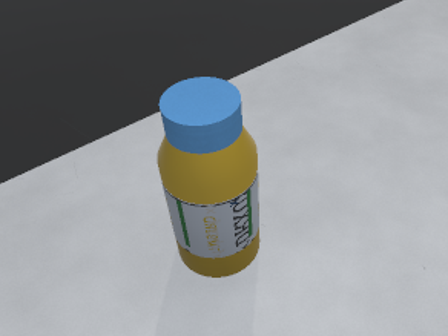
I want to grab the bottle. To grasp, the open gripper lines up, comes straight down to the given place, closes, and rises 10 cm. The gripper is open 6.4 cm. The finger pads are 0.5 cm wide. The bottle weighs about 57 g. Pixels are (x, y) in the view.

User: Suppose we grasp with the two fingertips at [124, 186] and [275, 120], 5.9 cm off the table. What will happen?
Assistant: It's held firmly, and lifts cleanly.
